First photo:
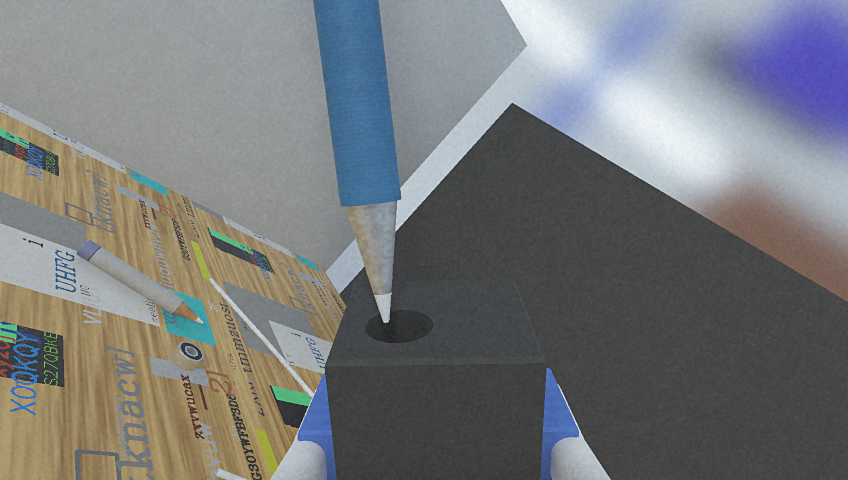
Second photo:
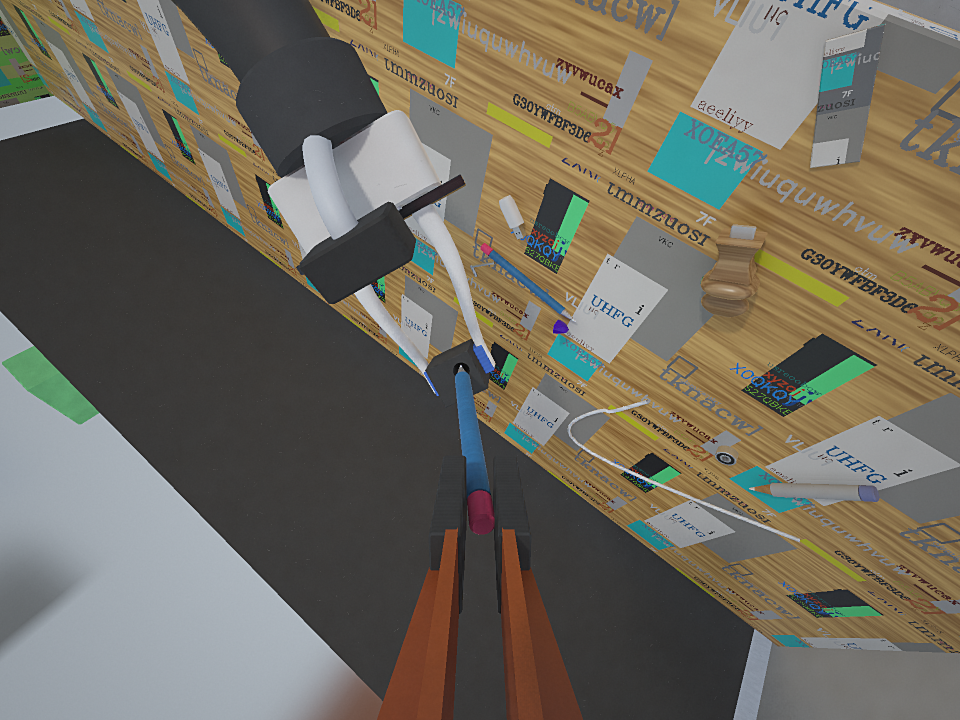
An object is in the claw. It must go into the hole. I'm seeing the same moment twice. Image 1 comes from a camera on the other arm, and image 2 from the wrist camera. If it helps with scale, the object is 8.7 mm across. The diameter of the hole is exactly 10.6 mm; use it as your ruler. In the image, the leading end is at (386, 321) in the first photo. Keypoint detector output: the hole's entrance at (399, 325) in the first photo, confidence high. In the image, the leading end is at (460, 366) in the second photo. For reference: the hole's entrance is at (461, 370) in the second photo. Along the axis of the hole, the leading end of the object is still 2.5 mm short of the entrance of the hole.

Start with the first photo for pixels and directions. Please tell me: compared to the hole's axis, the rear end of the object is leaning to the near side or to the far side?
Far side
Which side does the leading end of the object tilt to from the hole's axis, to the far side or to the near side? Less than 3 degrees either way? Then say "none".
Near side
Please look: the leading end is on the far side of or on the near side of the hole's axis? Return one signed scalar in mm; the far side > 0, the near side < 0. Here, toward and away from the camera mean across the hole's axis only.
-3.2
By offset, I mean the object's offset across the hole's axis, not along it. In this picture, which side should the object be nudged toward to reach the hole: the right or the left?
It should be nudged toward the right.
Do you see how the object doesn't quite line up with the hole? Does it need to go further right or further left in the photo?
It needs to go further right.
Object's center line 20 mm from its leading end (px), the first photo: (369, 185)
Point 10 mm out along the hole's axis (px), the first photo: (396, 265)
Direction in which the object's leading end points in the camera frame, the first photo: [0.11, 0.98, 0.15]
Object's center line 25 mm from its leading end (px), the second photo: (463, 384)
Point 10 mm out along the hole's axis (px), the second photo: (459, 375)
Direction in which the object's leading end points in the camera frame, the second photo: [-0.10, -0.38, 0.92]
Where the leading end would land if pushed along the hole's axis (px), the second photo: (461, 365)
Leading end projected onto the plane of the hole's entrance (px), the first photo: (387, 336)
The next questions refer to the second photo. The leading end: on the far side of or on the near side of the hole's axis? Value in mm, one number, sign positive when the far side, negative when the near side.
-3.5
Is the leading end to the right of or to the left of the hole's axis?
Left
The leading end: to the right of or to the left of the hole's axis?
Left
